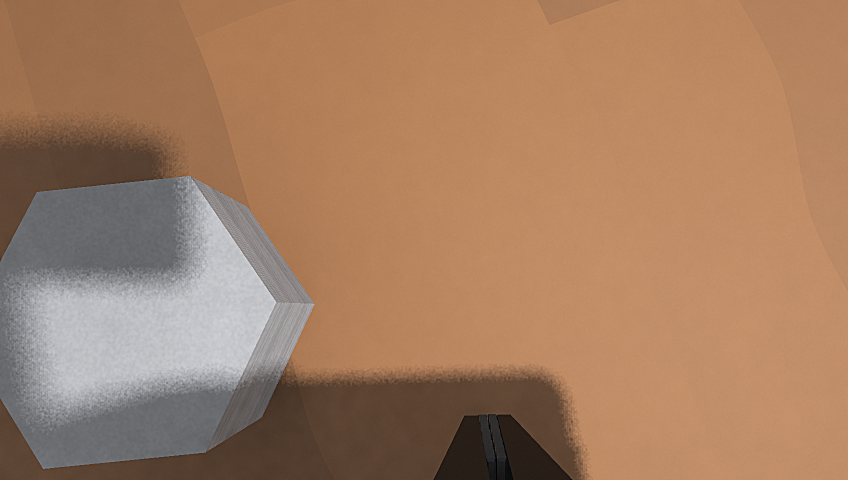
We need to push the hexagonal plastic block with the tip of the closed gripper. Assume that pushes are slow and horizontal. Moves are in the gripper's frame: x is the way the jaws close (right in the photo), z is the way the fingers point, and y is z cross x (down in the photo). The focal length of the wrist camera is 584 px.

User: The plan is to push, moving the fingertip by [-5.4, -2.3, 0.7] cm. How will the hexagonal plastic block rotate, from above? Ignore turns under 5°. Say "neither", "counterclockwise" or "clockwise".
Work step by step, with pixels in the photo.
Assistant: The push goes from [487, 448] to [240, 343].
In the photo, it goes mostly left.
The center of mass is at [161, 317]. Projected to the push's height, it's at [172, 316].
The push's line passes through the center of mass.
Pushing left, through the center of mass, slides it with almost no turn.
Answer: neither
